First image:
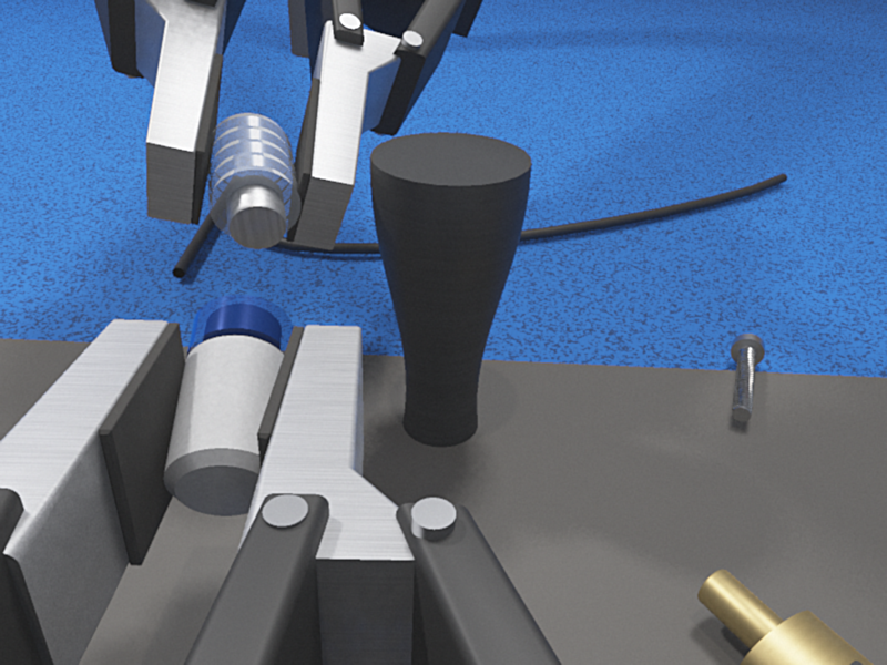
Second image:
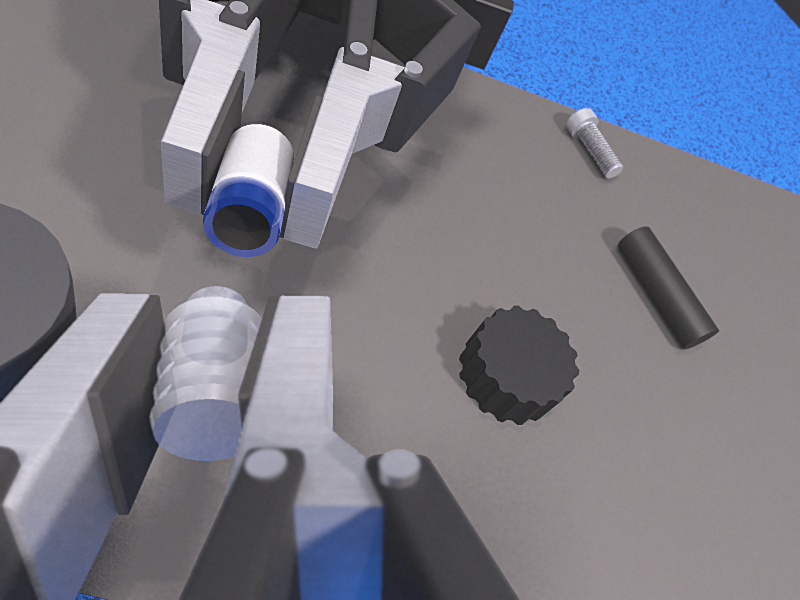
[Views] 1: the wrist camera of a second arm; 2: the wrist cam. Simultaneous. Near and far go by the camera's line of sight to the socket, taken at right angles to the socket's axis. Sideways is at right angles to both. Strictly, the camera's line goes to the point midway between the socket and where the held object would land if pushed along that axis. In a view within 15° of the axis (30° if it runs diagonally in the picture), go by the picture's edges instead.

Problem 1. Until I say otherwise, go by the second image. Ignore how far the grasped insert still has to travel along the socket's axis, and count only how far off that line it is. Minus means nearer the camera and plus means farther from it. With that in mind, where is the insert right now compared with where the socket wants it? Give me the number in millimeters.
-1.5 mm
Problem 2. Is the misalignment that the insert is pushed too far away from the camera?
No
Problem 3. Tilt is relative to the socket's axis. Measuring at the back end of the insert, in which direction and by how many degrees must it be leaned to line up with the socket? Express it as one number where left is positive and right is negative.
+7.5°
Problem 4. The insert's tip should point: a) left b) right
b
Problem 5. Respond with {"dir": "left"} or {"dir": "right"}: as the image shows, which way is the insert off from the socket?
{"dir": "left"}
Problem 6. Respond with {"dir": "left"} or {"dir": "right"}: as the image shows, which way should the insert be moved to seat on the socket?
{"dir": "right"}
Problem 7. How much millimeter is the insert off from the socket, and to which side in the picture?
0.7 mm to the left
